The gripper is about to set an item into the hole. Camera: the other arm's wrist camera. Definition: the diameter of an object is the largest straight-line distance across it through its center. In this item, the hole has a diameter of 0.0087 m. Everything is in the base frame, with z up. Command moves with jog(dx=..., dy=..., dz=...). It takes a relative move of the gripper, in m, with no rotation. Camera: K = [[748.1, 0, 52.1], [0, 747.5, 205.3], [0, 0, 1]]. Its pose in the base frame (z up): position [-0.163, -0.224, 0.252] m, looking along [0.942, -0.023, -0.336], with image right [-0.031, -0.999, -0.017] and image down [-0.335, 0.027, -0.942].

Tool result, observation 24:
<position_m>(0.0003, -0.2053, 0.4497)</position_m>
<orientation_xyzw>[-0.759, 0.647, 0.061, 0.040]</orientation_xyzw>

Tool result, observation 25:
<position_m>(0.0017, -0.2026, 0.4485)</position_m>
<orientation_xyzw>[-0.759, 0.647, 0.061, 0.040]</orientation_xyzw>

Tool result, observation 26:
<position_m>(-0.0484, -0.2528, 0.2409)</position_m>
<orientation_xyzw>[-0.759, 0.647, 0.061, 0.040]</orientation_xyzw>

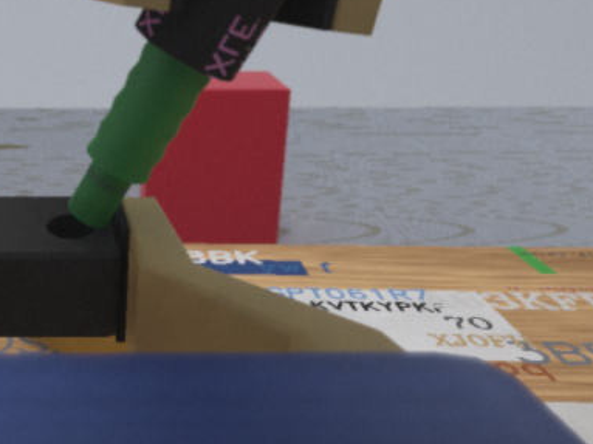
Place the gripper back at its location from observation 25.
jog(dx=0.0501, dy=0.0502, dz=0.2076)
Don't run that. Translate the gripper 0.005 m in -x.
jog(dx=-0.0050, dy=0.0000, dz=0.0000)
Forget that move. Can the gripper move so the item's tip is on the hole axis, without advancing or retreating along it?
jog(dx=0.0005, dy=0.0027, dz=0.0001)
